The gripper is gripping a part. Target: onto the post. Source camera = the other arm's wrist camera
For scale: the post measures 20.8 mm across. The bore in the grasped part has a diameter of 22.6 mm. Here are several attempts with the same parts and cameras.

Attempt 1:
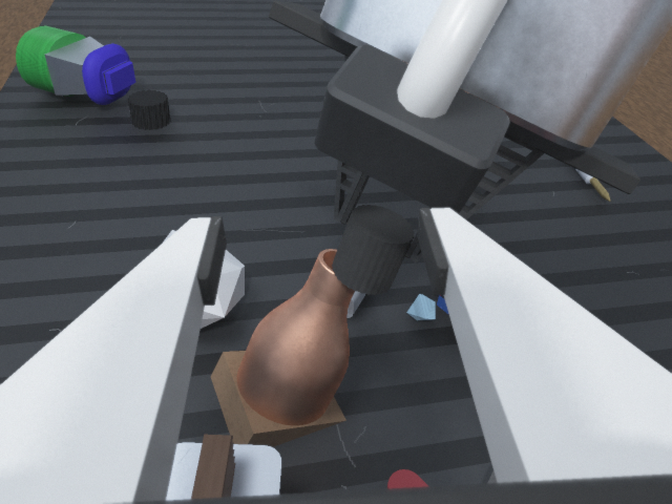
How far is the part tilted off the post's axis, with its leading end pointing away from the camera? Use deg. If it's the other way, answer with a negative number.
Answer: 5

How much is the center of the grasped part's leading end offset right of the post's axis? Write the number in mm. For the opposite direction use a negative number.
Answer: 10

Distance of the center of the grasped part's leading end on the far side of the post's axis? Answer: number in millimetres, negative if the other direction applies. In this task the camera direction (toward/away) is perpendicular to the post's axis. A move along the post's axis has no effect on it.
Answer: -4

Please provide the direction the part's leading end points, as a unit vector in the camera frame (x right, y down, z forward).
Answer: [-0.29, 0.78, 0.55]

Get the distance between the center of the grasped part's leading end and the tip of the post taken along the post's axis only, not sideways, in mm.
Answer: 2

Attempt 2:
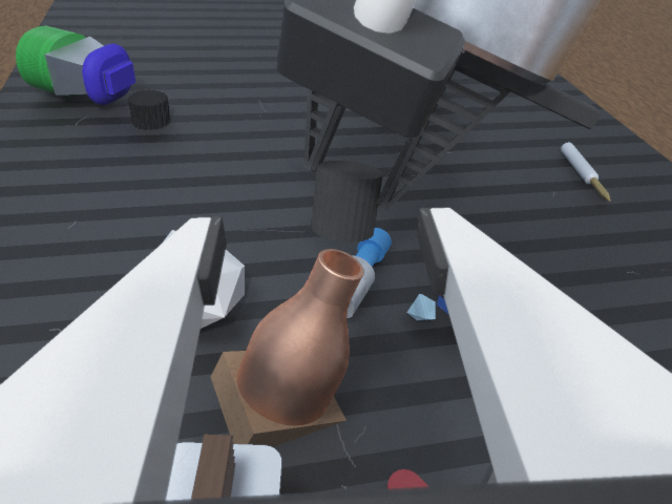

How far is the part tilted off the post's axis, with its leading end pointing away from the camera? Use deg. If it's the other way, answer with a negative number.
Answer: -4

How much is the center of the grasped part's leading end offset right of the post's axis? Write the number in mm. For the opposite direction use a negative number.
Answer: -6

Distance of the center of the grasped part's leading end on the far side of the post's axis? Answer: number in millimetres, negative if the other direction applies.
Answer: 1

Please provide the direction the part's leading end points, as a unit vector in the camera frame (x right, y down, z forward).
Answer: [-0.12, 0.91, 0.40]

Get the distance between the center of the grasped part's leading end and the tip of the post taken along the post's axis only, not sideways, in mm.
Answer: 14

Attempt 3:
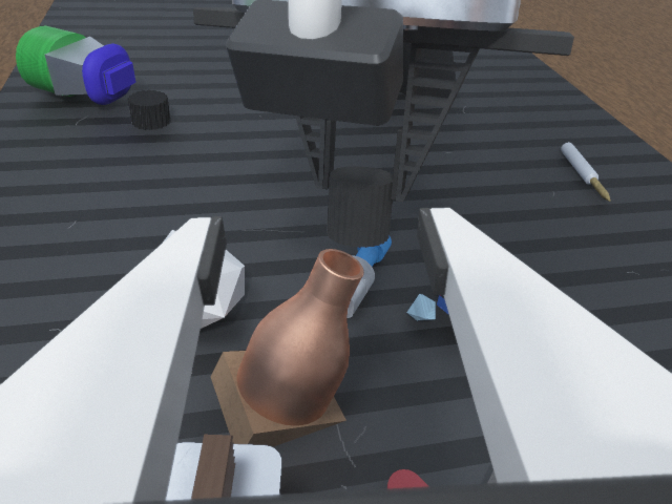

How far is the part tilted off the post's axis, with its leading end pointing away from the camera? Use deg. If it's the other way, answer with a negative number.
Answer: -1

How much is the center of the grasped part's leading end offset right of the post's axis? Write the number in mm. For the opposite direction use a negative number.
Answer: 1

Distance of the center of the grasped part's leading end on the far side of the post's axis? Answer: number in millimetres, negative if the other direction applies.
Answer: 5

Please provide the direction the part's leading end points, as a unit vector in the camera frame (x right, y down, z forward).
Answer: [-0.05, 0.90, 0.43]

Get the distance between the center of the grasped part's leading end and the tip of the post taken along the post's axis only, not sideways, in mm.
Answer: 13

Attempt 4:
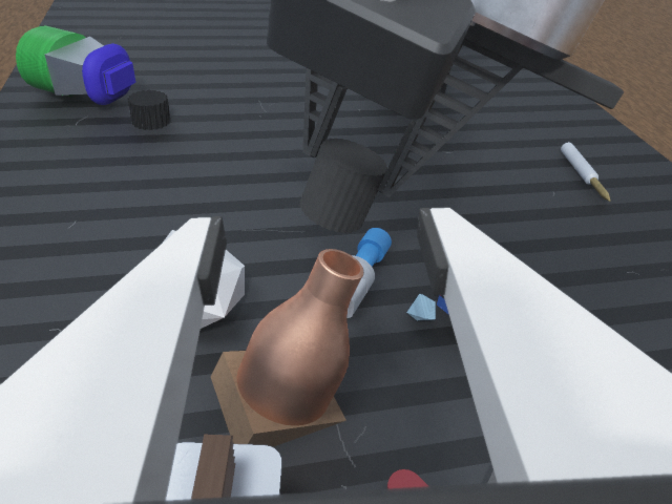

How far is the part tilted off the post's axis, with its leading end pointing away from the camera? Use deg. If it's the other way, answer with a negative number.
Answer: 4

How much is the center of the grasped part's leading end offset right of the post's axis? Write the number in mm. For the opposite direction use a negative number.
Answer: -12

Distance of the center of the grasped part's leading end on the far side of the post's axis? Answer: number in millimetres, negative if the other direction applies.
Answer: -7

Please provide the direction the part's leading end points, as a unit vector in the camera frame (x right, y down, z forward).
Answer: [-0.34, 0.77, 0.54]

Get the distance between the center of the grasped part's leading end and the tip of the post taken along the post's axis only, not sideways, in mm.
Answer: 23

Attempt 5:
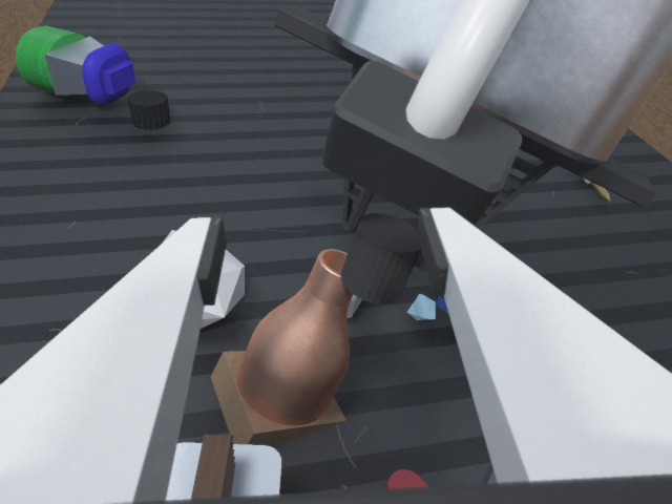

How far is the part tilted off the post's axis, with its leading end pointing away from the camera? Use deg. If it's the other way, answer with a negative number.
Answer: 5

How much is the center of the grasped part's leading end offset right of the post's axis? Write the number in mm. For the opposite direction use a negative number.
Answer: 15

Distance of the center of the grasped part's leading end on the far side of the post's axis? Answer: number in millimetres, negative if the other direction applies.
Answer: -7

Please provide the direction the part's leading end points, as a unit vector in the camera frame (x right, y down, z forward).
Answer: [-0.27, 0.79, 0.55]

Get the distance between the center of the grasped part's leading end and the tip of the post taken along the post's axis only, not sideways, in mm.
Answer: 2

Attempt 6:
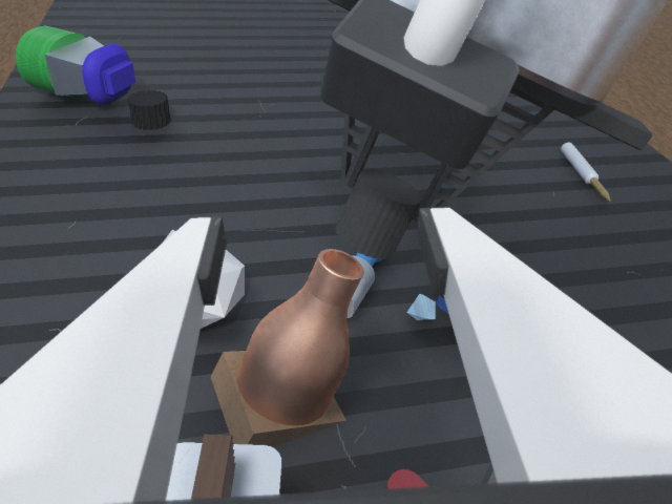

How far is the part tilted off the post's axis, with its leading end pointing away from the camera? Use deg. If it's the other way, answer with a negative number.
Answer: 0

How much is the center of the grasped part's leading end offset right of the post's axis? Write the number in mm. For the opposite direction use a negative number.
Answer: 4

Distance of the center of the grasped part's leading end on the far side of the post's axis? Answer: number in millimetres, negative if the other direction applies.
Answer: 0

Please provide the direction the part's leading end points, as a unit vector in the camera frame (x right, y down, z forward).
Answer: [-0.37, 0.80, 0.48]

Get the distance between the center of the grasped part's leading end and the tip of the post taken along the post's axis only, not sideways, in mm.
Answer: 15

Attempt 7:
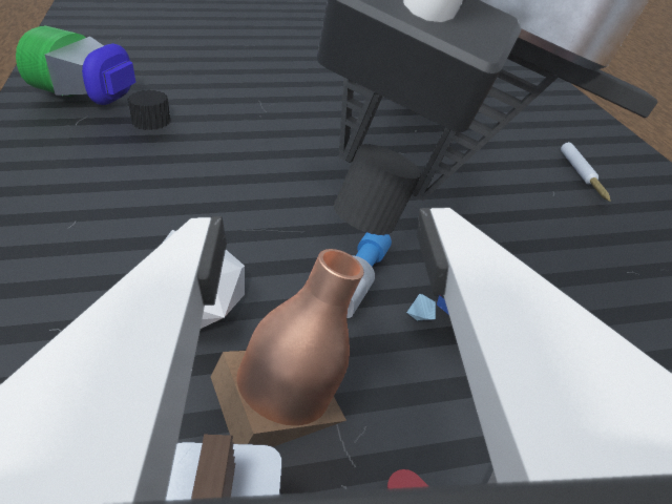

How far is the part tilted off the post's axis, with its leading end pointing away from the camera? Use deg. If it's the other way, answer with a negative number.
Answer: 0

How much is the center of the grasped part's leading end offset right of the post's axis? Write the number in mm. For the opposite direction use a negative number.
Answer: 0

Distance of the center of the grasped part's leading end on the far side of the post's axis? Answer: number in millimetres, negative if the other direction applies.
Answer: 0

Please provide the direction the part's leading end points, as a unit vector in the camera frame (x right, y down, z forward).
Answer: [-0.37, 0.80, 0.48]

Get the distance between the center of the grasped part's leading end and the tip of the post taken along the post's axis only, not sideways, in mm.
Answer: 24

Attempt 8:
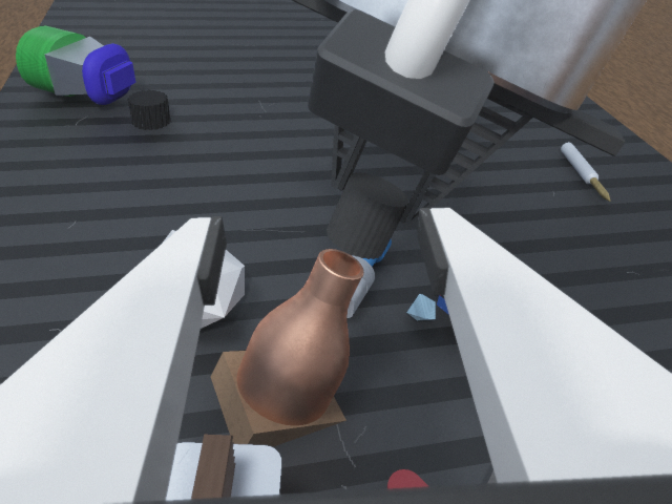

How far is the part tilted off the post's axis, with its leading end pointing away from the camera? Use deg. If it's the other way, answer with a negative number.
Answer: 0

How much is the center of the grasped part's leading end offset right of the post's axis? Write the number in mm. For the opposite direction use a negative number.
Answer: 1

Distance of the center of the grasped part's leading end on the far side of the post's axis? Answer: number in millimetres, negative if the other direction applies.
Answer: 6

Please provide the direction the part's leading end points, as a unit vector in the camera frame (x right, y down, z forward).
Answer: [-0.37, 0.80, 0.48]

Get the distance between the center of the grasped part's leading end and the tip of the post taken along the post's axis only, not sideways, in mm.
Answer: 9
